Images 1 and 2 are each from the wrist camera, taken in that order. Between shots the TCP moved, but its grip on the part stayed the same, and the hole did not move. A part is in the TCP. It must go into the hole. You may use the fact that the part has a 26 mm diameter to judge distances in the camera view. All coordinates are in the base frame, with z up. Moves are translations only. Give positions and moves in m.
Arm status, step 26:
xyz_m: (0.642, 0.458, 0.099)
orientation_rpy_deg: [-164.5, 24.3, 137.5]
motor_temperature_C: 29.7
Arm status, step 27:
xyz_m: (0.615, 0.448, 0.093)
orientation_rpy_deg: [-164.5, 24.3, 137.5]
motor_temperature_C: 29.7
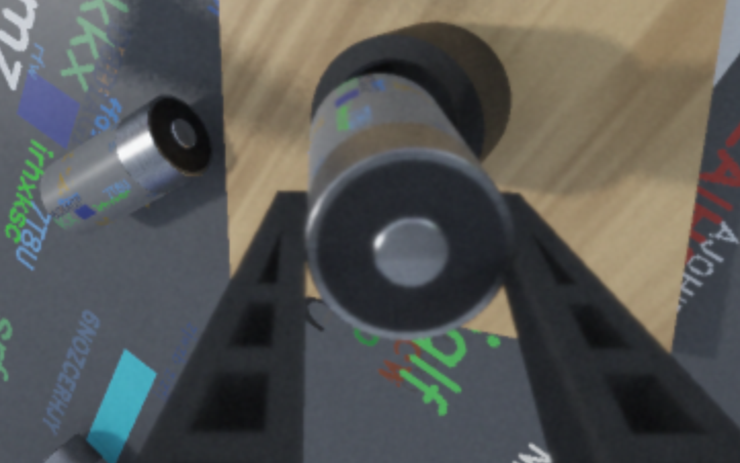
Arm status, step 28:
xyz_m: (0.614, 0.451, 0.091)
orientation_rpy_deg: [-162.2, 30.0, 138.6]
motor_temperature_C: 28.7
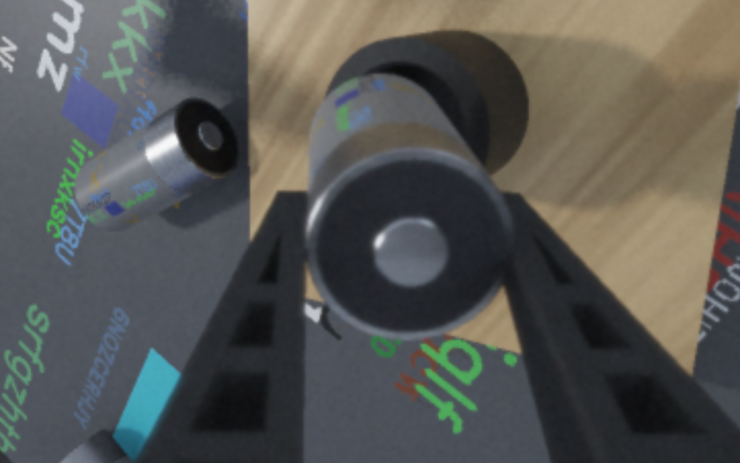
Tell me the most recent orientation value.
[-162.2, 30.0, 138.6]
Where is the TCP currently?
(0.614, 0.451, 0.091)
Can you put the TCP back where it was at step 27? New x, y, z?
(0.615, 0.448, 0.093)
